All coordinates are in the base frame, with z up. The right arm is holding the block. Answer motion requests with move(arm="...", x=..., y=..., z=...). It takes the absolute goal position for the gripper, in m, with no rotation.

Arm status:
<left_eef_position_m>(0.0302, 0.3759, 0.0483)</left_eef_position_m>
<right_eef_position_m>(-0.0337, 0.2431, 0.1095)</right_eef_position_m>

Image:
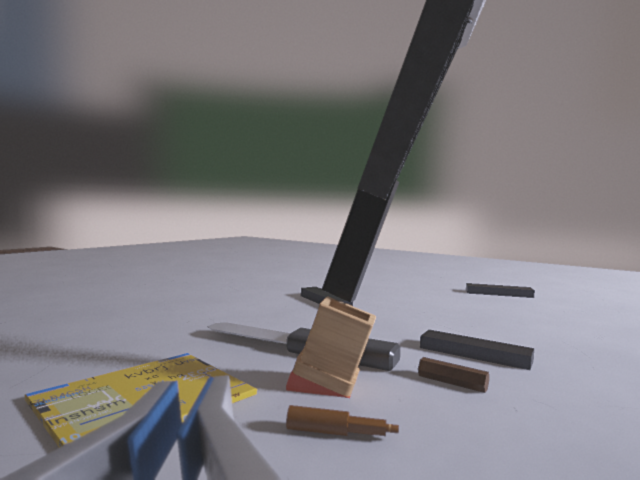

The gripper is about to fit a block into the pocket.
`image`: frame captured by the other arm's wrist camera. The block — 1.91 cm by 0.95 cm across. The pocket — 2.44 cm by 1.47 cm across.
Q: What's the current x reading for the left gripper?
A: 0.0302 m
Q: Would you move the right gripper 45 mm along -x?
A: move(arm="right", x=-0.0787, y=0.2431, z=0.1095)
